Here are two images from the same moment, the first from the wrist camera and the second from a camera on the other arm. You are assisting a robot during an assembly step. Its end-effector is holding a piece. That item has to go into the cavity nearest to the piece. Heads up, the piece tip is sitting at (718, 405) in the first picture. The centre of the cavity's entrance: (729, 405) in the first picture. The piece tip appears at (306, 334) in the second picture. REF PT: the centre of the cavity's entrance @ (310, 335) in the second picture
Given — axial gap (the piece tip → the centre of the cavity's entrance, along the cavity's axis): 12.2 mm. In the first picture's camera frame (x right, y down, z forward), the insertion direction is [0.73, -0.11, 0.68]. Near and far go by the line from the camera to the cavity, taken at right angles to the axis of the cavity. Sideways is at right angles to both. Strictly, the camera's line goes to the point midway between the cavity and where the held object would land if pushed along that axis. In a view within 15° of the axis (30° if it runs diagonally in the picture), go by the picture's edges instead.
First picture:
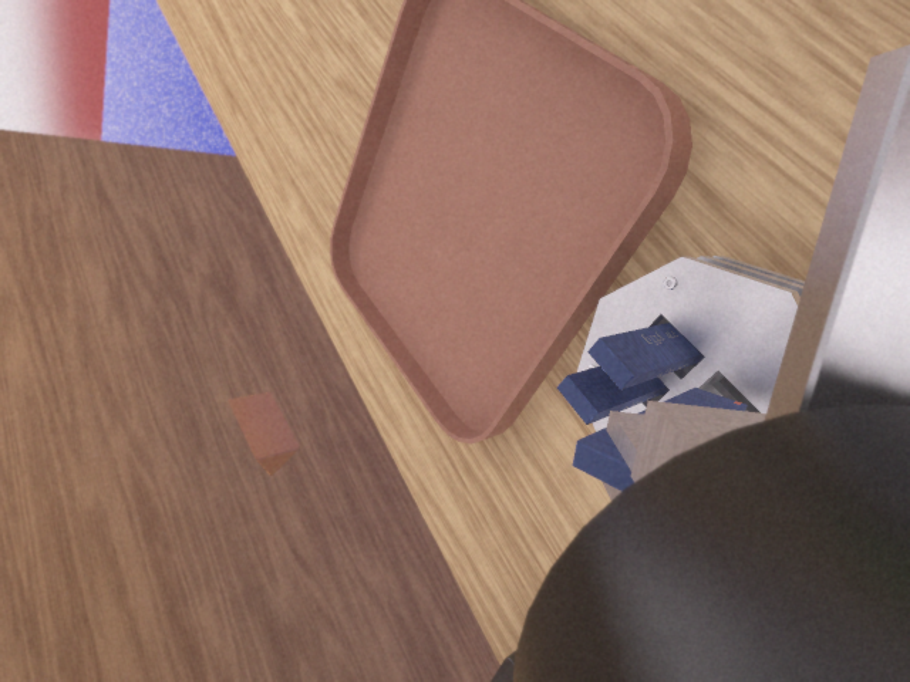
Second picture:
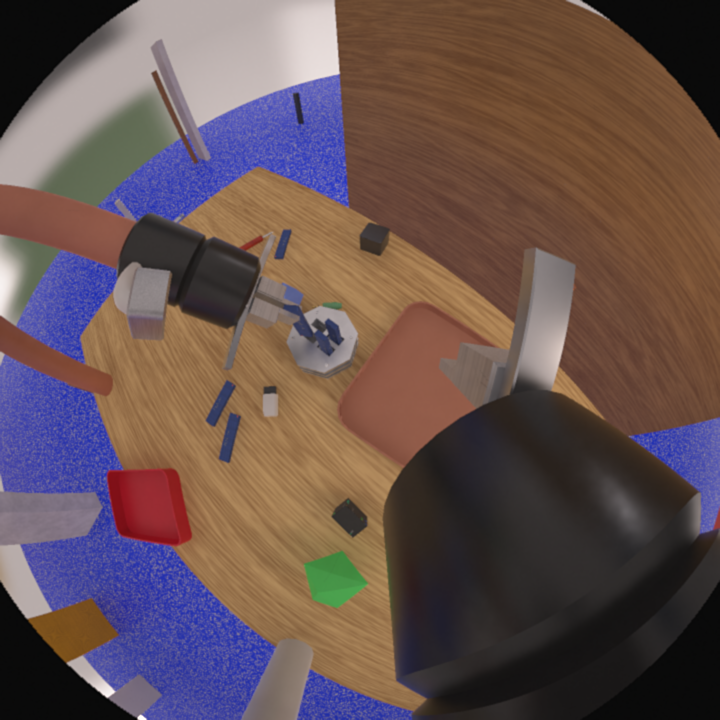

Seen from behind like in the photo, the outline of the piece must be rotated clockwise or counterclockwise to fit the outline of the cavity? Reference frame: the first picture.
clockwise
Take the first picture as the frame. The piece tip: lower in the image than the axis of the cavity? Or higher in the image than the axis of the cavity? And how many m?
0.0015 m higher
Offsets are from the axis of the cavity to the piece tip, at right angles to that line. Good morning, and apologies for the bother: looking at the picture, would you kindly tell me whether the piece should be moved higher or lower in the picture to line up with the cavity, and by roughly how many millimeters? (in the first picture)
Lower, by 1.5 mm
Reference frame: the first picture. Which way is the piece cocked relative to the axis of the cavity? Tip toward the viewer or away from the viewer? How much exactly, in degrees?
2 deg away
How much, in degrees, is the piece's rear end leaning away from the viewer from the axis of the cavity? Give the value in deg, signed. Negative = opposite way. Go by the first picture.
-2
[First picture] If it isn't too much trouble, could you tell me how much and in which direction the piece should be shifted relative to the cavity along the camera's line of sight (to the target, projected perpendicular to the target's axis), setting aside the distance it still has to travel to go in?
3.0 mm away from the camera
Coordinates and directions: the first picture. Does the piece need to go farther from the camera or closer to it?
Farther from the camera, by 3.0 mm.
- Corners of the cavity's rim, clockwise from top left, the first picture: (693, 392), (718, 370), (769, 420), (740, 442)
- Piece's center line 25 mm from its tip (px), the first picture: (681, 425)
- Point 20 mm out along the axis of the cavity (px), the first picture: (701, 421)
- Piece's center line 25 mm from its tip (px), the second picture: (301, 324)
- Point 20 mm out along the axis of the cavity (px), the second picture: (306, 328)
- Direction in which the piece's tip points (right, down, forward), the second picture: [0.05, 0.29, 0.95]
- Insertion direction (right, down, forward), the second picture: [0.02, 0.30, 0.95]
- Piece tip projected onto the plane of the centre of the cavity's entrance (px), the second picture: (309, 338)
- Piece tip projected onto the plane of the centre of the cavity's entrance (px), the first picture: (734, 396)
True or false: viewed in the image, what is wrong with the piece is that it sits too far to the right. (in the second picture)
False
